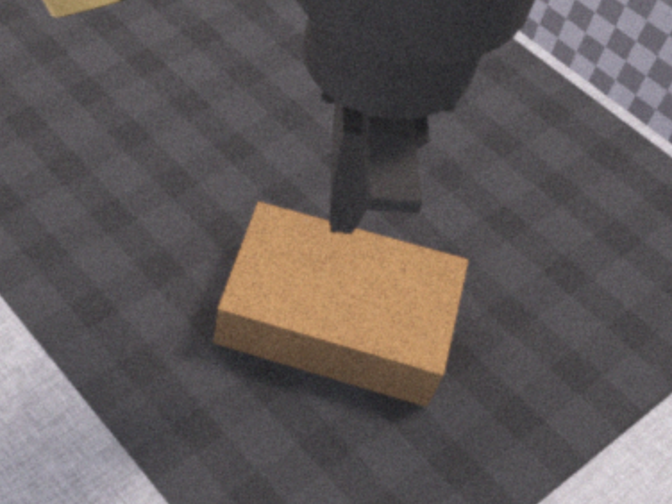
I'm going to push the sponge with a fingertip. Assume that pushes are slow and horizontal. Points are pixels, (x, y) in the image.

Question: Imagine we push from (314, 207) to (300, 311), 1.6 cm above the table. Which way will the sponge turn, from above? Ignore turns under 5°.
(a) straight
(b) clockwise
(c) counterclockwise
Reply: c
